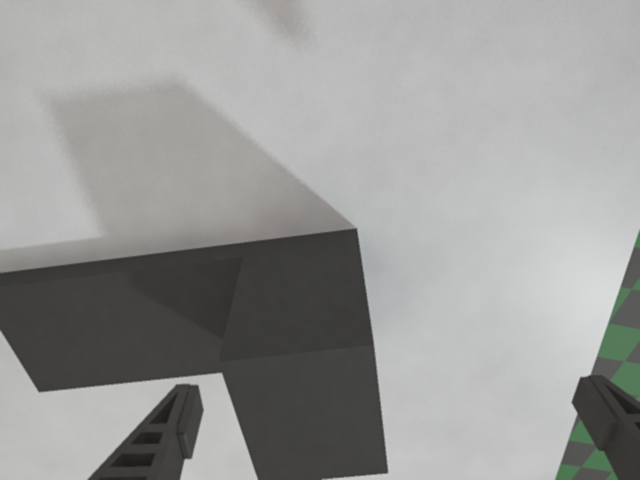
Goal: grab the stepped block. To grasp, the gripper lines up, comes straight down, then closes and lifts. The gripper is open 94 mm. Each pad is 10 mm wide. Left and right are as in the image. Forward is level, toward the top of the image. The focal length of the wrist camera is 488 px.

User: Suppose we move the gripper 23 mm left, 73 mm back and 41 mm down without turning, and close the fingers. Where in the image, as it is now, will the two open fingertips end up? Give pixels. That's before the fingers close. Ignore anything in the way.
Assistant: [188, 444] and [422, 439]

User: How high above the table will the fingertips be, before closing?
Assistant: 43 mm

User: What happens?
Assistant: The fingers miss it, and close on air.

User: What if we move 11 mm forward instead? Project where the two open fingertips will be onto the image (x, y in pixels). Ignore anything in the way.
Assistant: [196, 364] and [586, 356]
